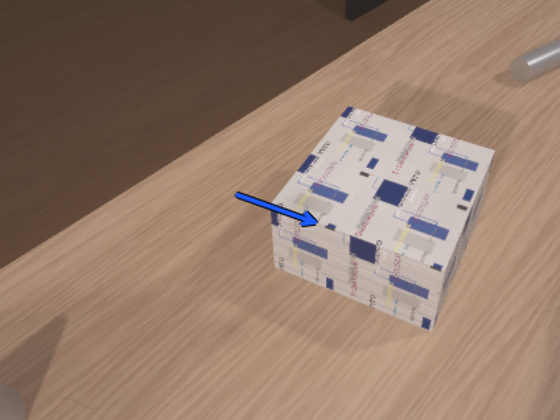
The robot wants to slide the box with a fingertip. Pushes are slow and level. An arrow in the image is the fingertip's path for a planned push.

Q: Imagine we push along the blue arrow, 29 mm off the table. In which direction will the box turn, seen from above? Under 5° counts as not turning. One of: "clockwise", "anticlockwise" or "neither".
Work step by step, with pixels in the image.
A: The push goes from (237, 194) to (314, 222).
In the image, it goes mostly right.
The center of mass is at (386, 208).
The push's line passes below the center of mass.
Pushing right, below the center of mass, turns it counterclockwise.
Answer: anticlockwise
